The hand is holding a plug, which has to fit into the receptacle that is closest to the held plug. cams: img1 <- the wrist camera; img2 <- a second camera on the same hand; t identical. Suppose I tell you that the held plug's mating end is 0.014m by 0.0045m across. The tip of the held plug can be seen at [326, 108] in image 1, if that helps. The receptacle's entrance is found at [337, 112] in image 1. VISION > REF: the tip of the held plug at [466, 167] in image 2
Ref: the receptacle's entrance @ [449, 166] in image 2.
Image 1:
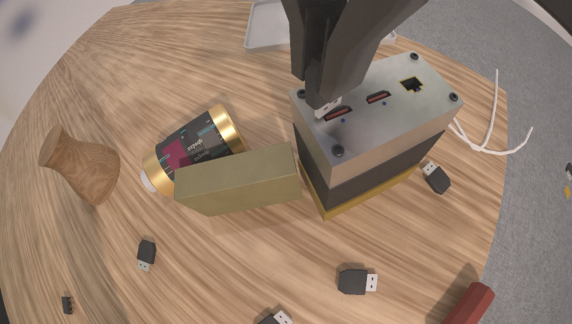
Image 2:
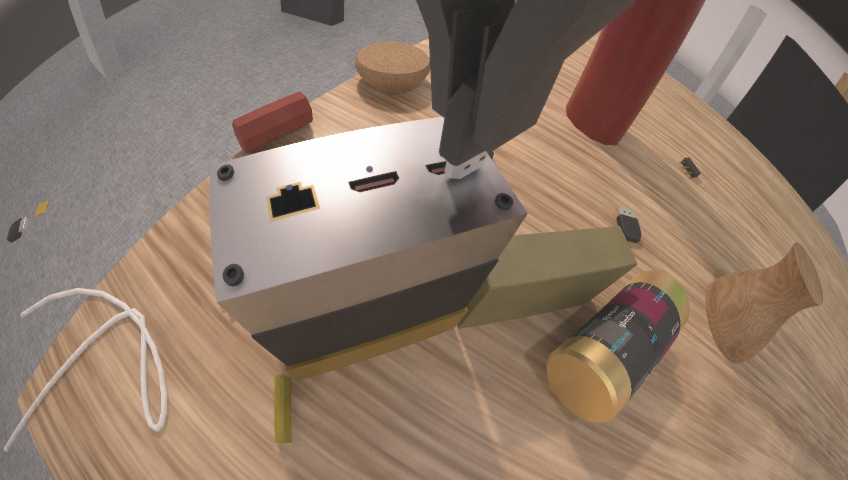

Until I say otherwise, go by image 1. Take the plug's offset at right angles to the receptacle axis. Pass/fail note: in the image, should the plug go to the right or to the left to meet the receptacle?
To the right
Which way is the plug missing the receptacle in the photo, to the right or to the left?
It's missing it to the left.
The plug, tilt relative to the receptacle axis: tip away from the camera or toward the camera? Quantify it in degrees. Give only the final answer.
2° toward
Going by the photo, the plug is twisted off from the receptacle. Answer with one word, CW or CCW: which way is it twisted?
CCW
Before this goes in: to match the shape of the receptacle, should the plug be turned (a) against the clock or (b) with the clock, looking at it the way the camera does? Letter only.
b
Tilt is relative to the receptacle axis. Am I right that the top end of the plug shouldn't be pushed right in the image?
Yes
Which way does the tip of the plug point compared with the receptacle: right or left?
Left
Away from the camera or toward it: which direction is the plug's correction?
Toward the camera.
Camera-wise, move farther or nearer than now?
Nearer
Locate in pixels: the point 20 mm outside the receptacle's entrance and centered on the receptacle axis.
[339, 81]
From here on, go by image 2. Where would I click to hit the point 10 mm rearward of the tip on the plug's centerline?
[473, 143]
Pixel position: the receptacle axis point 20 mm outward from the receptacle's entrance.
[465, 113]
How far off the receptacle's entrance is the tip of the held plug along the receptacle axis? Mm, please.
1.7 mm
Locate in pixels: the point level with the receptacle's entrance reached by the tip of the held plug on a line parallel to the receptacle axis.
[465, 171]
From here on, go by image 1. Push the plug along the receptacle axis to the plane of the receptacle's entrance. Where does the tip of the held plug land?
[326, 110]
